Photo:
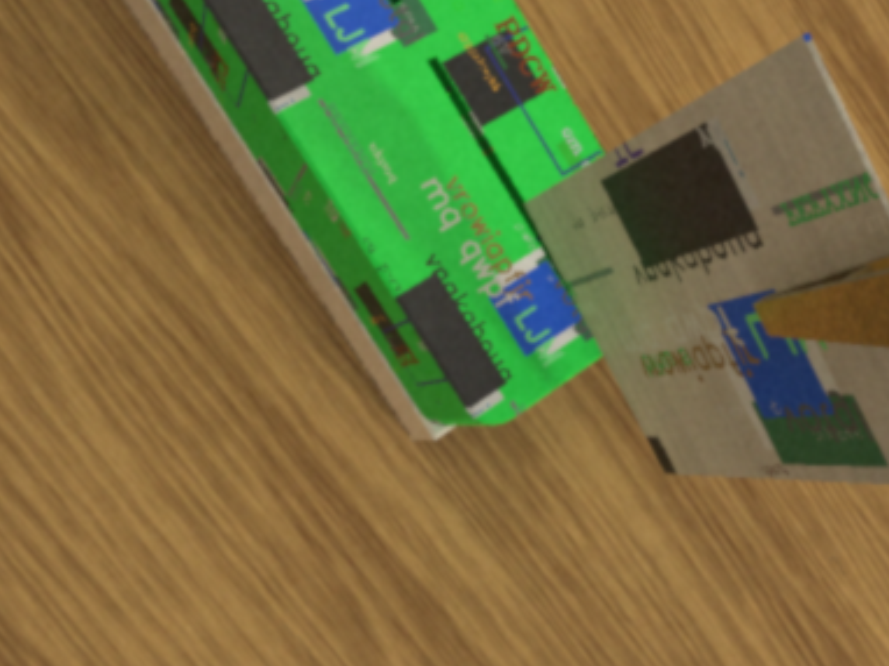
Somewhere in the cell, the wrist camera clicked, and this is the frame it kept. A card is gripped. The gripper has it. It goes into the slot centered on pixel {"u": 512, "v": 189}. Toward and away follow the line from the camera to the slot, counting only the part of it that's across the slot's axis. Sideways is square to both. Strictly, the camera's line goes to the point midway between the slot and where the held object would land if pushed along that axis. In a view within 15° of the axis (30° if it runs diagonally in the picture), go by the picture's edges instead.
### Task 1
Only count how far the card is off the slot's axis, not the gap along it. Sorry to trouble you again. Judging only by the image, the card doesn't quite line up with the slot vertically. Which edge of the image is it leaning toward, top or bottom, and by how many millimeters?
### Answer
Bottom, 30.8 mm
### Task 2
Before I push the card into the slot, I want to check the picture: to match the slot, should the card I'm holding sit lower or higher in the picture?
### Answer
higher
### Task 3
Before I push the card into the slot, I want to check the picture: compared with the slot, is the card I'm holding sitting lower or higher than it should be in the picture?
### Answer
lower
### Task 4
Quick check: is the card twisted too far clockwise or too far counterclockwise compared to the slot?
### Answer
clockwise
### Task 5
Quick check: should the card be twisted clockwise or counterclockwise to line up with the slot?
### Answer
counterclockwise
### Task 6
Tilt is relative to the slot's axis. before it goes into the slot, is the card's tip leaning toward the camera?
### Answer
yes
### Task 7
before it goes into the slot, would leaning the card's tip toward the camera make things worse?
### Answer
yes
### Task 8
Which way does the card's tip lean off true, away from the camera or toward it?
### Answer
Toward
